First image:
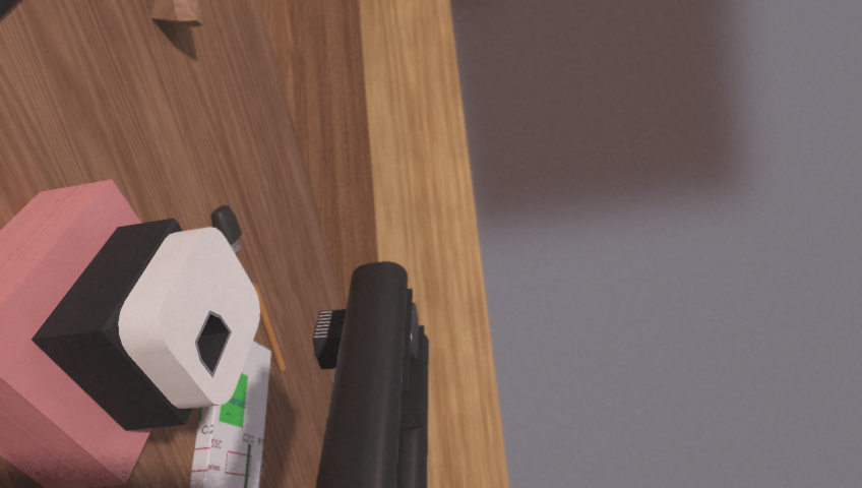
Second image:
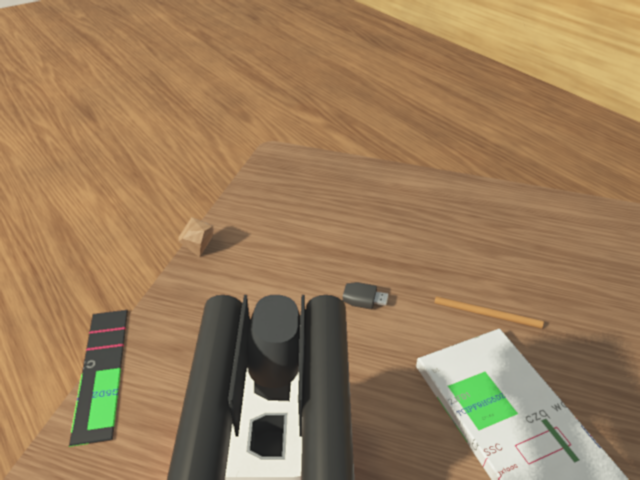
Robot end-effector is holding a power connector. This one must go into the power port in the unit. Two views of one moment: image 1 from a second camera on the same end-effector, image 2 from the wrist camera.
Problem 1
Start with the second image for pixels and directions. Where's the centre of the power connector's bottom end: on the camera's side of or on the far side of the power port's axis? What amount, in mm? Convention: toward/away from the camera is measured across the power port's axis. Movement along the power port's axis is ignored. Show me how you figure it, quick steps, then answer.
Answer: The second image: tip at (273, 379), power port at (267, 435)
The first image: tip at (320, 336), power port at (212, 340)
Let g be the gap along the axis, d the offset away from the second image's camera, and s the offset to the right in the second image
s ≈ 3.7 mm
In the second image it looks 15.3 mm out along the axis: 0.5 g + 0.86 d - 0.02 s = 15.3
In the first image it looks 28.5 mm out along the axis: 0.85 g + 0.29 d + 0.43 s = 28.5
Solving: g = 31.9 mm, d = -0.7 mm
So: Camera's side, 0.7 mm
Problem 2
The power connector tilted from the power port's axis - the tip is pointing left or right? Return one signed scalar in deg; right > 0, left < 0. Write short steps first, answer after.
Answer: Tip at (273, 379)
20 mm back along its center line: (275, 336)
If it were straight, that would be at (269, 336)
The difference has a component of 5.9 px right
At about 3.67 px/mm, that's 5.9 / 3.67 = 1.6 mm
Its tail end leans asin(1.6 / 20) = 5° that way, so its tip points left
So: -5
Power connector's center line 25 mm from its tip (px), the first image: (406, 331)
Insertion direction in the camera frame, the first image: [-0.98, 0.14, 0.15]
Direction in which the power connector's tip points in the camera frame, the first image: [-0.99, 0.08, 0.09]
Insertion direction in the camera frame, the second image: [0.00, 0.75, 0.66]
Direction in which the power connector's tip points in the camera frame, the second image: [-0.08, 0.76, 0.65]
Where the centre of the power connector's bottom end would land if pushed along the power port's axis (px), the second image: (278, 436)
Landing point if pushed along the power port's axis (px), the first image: (218, 349)
